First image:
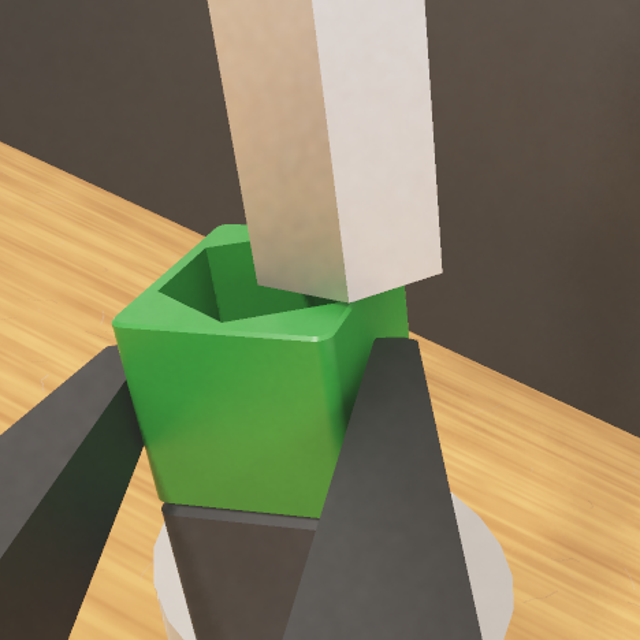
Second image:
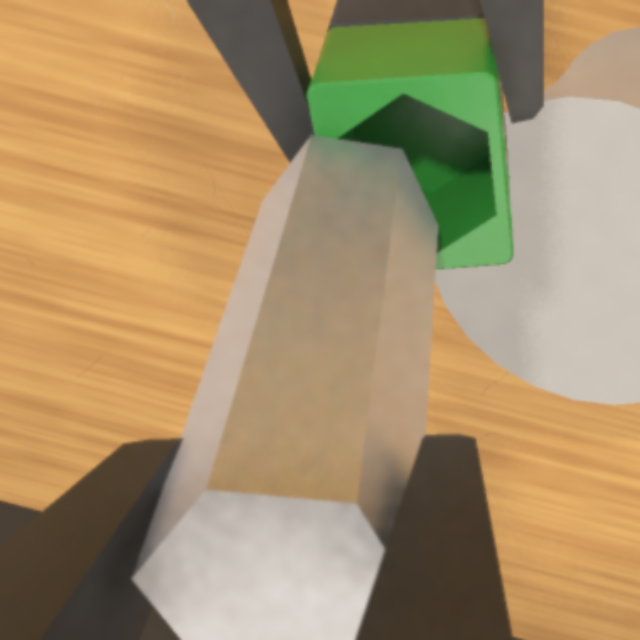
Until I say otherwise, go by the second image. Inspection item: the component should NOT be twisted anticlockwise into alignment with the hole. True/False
True

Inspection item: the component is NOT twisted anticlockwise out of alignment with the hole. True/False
False

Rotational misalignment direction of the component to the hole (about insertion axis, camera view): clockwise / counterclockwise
counterclockwise

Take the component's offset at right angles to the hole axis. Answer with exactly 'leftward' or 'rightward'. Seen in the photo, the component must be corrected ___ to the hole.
rightward

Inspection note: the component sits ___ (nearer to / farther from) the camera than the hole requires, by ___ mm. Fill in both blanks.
Farther from, 6.2 mm

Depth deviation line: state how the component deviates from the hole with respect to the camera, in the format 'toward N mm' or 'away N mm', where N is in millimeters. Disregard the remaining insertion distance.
away 6.2 mm

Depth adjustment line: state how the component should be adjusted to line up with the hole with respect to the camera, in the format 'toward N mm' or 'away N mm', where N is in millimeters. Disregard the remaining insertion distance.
toward 6.2 mm
